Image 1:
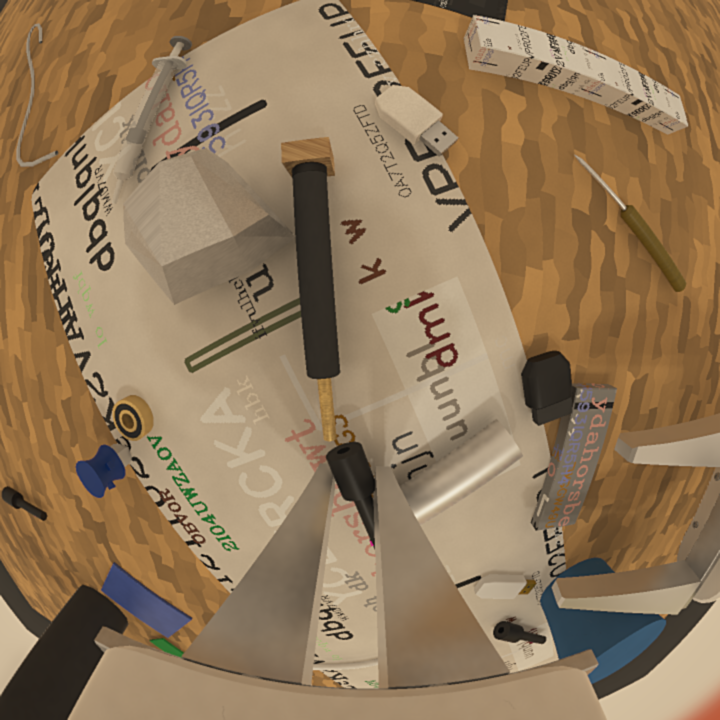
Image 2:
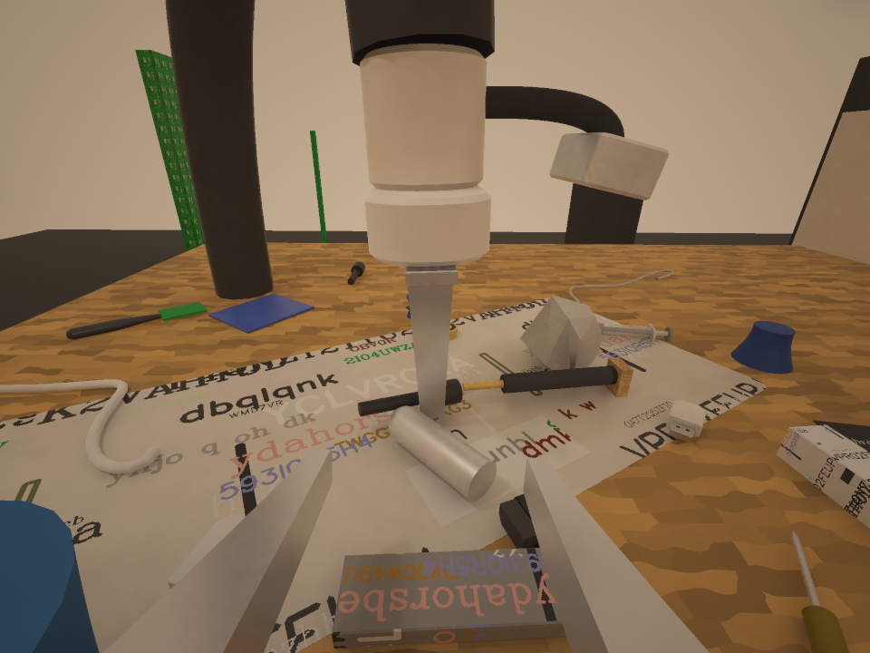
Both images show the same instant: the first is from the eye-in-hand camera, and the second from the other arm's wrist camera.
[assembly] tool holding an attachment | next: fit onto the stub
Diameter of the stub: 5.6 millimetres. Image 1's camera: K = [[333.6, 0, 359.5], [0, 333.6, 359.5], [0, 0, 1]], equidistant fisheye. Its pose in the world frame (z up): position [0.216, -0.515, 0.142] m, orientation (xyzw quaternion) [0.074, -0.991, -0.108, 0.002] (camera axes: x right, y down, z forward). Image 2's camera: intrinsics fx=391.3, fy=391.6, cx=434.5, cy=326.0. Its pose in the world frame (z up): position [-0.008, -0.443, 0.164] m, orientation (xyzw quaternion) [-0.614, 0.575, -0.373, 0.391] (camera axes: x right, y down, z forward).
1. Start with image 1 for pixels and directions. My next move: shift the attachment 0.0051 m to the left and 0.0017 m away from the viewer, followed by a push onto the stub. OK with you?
Not yet. Tilt the attachment's back end 15° to the left and 5° away from the viewer, pivoting on its leading end. Then make that move, and slide it straight on.
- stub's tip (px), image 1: (330, 438)
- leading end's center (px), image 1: (343, 450)
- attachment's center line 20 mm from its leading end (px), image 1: (358, 488)
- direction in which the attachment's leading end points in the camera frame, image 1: [-0.32, -0.94, -0.14]
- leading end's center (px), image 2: (457, 390)
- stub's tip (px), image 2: (463, 386)
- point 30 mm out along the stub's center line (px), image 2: (420, 390)
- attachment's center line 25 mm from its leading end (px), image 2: (423, 397)
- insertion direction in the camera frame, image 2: [0.99, -0.06, 0.14]
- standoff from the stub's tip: 0.0056 m
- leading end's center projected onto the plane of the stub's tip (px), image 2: (465, 389)
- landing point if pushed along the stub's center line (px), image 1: (342, 438)
